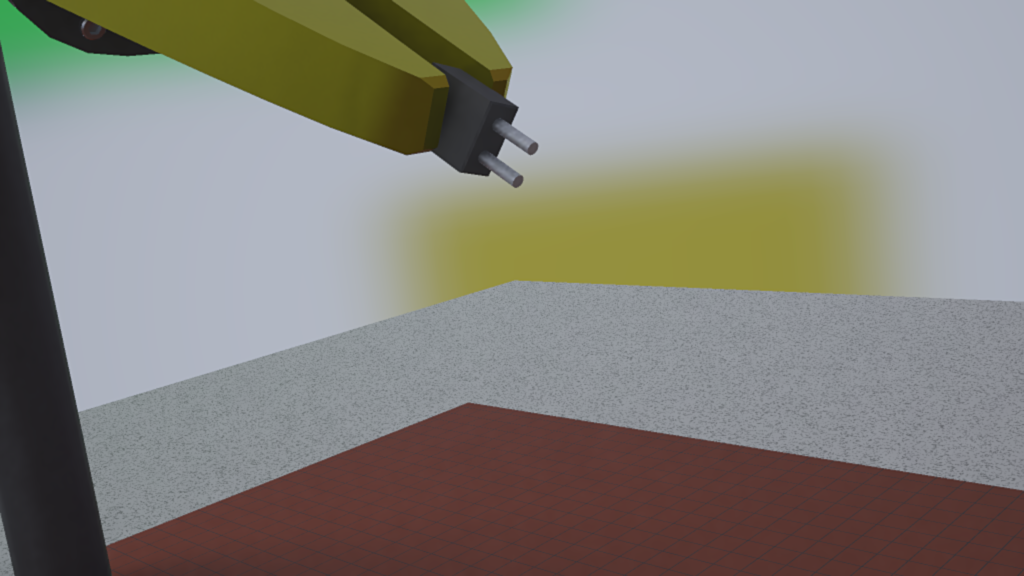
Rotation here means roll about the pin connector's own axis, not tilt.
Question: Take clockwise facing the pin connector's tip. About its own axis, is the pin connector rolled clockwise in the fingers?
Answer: yes
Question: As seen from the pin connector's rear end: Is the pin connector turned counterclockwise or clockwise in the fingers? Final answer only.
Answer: counterclockwise
